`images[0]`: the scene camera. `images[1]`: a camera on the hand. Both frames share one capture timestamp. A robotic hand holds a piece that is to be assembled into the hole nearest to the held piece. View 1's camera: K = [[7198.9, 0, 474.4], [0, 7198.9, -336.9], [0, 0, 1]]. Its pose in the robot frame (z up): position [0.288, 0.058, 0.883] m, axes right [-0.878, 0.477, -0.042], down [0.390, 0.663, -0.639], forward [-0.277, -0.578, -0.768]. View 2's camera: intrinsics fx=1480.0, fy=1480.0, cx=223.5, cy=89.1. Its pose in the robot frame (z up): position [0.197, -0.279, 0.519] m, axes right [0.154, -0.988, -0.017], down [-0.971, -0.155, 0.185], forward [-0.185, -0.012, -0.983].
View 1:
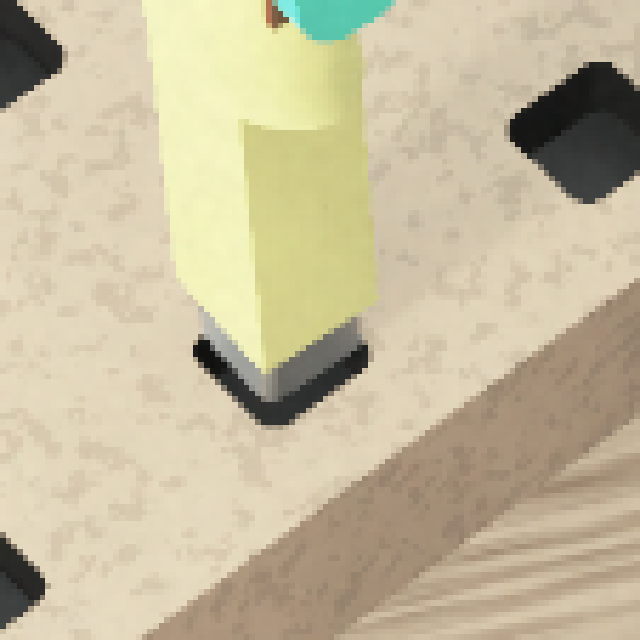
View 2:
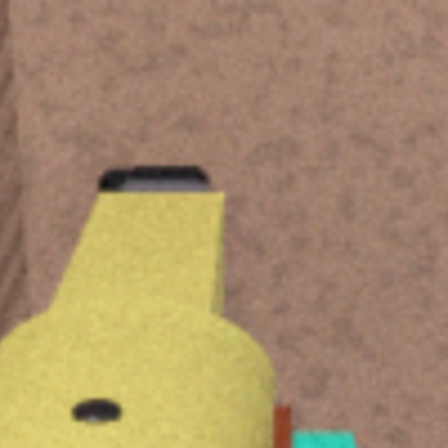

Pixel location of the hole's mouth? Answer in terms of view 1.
(281, 353)
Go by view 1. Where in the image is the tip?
(281, 337)
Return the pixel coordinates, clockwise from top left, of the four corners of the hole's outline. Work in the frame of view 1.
(182, 348), (292, 271), (381, 358), (271, 436)
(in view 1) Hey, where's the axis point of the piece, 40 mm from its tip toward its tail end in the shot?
(256, 69)
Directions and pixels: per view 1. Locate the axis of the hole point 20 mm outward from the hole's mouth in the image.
(267, 221)
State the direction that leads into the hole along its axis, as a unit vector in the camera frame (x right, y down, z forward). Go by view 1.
[0.04, 0.64, 0.77]
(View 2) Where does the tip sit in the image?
(166, 228)
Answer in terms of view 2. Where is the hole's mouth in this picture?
(155, 220)
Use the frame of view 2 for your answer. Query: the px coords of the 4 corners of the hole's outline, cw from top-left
(97, 168), (208, 163), (213, 271), (103, 275)
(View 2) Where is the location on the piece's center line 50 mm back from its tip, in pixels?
(124, 405)
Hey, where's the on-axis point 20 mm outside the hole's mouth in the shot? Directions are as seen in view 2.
(143, 274)
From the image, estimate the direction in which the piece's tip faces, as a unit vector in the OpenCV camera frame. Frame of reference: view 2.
[0.03, -0.19, 0.98]
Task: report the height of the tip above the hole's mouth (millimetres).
0.2 mm
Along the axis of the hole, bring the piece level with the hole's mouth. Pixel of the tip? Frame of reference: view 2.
(167, 227)
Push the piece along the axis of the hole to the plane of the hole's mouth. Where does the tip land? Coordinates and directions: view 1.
(281, 338)
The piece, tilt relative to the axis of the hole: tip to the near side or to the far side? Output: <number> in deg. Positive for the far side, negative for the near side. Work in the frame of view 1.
0
